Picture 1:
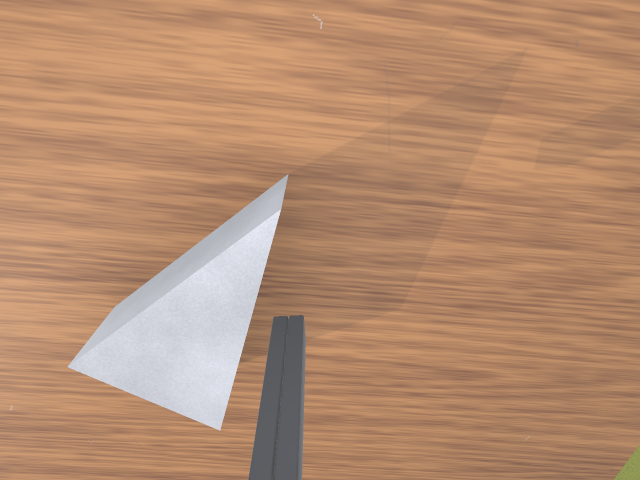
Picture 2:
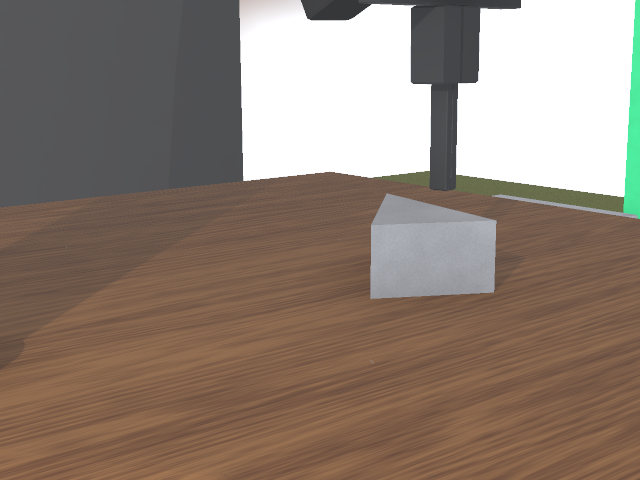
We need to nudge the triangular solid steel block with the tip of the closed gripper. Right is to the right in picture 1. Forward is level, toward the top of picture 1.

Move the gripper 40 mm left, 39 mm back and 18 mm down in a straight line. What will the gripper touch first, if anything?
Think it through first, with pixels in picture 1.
Path of the gripper's tip: (289, 328) to (196, 377)
Height above the table: 41 mm to 23 mm
After 21 mm, a finger hits the triangular solid steel block at (245, 338).
Answer: The triangular solid steel block
